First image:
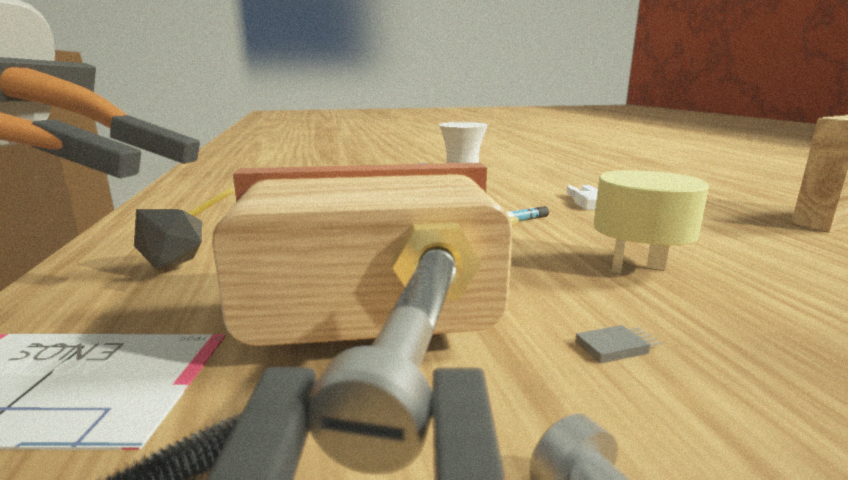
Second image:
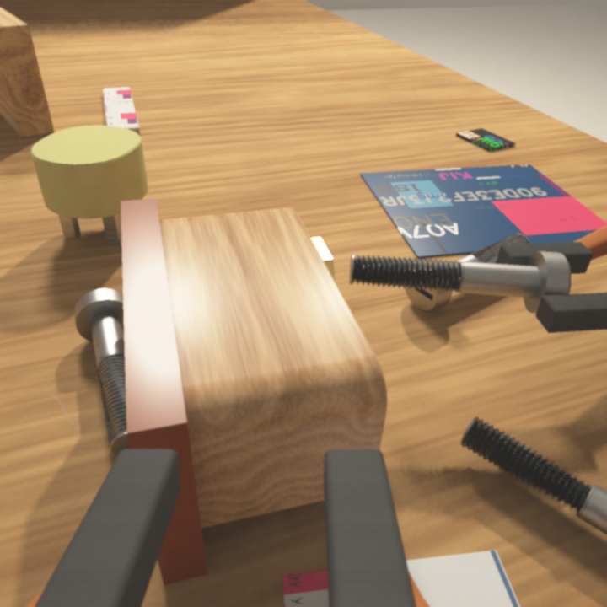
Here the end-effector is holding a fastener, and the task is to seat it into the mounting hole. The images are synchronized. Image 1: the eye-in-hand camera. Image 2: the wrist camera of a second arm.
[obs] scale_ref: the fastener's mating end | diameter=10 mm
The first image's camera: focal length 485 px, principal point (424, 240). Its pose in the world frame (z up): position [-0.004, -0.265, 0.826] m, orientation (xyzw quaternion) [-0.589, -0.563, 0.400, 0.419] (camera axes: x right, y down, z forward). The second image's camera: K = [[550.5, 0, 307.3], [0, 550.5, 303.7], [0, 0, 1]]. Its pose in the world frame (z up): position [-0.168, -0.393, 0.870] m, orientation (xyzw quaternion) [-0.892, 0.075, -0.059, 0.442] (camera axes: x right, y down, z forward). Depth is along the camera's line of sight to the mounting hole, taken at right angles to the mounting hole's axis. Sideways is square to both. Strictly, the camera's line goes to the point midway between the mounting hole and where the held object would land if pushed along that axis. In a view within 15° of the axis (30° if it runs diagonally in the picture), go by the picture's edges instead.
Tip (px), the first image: (437, 266)
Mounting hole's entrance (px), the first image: (437, 266)
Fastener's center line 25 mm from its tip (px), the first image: (418, 308)
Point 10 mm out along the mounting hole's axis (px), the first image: (443, 280)
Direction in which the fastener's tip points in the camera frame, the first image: [0.20, -0.33, 0.92]
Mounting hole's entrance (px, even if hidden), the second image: (324, 278)
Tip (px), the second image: (350, 269)
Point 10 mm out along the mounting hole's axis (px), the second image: (354, 274)
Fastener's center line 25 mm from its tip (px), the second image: (431, 274)
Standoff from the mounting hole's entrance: 7.8 mm
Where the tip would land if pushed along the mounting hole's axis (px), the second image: (326, 272)
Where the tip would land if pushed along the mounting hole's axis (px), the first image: (433, 255)

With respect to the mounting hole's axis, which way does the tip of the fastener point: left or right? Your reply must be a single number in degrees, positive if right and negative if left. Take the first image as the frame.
18

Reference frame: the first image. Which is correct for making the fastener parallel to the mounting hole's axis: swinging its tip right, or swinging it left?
Left

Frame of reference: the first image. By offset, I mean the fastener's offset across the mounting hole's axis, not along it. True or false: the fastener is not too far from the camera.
True

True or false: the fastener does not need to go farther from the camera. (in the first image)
False
